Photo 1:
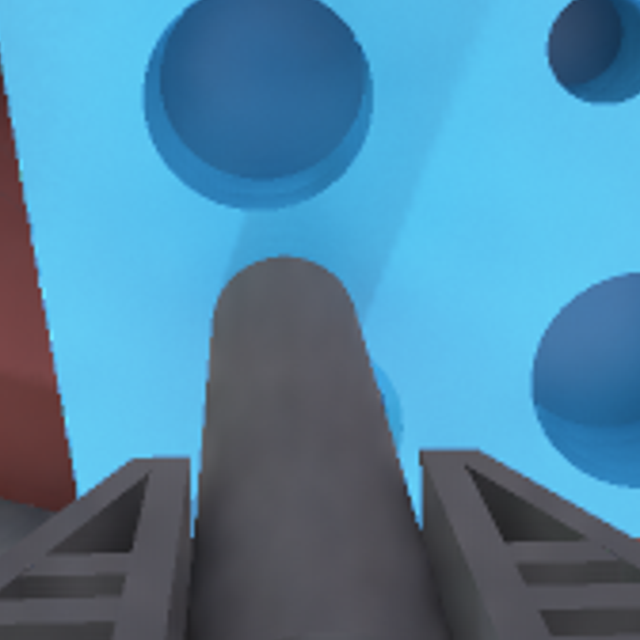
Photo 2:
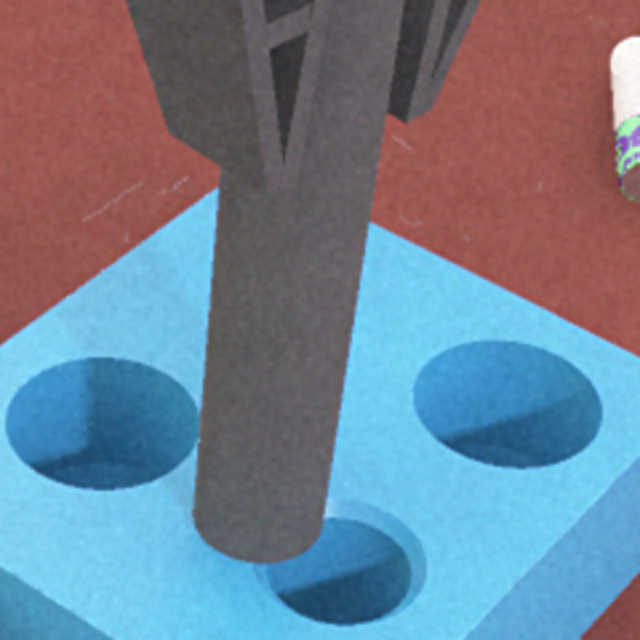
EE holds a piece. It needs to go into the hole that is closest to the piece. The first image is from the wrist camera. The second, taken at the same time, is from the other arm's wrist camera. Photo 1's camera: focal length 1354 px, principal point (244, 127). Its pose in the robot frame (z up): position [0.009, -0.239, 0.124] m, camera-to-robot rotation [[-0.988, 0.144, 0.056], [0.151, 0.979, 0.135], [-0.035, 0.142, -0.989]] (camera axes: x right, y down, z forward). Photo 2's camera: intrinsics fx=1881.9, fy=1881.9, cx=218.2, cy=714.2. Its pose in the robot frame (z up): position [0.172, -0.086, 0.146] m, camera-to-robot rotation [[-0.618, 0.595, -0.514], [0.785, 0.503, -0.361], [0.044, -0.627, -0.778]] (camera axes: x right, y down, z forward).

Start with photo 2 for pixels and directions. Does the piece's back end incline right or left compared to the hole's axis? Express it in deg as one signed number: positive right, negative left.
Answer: 1.3
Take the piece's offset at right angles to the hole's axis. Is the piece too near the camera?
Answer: No
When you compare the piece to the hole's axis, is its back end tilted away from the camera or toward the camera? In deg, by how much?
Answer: away, 1.5°
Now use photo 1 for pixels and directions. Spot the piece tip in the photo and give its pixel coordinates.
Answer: (284, 326)
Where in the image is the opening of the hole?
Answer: (308, 425)
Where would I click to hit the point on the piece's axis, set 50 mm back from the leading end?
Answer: (300, 487)
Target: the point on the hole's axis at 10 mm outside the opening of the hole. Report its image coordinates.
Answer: (309, 455)
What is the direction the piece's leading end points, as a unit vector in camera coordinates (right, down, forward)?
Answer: [0.00, -0.14, 0.99]
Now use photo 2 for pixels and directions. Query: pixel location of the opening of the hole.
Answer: (339, 560)
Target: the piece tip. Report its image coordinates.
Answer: (257, 516)
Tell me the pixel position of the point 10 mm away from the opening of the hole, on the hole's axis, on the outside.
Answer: (346, 509)
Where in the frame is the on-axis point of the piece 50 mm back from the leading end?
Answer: (293, 214)
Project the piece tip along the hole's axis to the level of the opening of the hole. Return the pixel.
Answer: (257, 519)
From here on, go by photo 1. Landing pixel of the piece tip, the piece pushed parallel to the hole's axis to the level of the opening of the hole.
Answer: (284, 325)
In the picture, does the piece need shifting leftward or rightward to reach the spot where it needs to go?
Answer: It needs shifting rightward.
